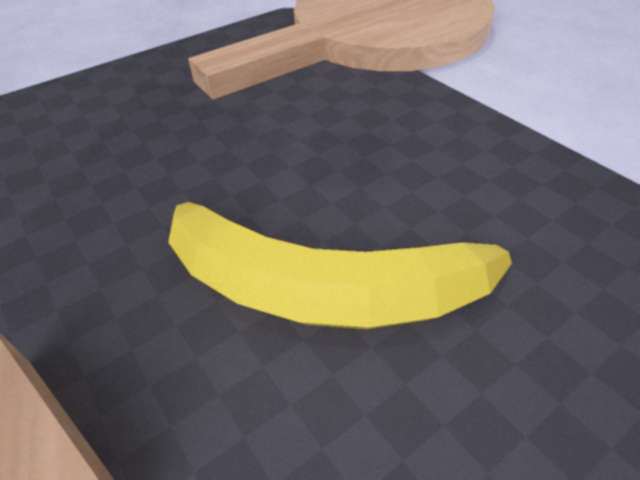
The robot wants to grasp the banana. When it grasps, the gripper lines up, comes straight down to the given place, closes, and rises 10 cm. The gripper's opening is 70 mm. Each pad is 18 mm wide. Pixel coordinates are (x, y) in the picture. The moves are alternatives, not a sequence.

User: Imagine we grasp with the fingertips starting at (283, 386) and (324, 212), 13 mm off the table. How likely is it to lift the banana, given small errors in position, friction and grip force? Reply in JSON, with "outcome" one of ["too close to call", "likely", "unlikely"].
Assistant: {"outcome": "too close to call"}

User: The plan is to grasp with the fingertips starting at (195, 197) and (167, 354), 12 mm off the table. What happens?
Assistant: It slips out of the fingers as they lift.

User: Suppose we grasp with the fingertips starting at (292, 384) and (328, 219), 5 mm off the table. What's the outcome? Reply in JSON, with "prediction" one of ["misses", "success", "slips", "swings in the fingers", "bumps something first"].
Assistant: {"prediction": "success"}

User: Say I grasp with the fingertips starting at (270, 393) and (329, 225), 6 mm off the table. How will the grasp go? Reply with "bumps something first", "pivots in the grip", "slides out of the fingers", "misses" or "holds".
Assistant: holds
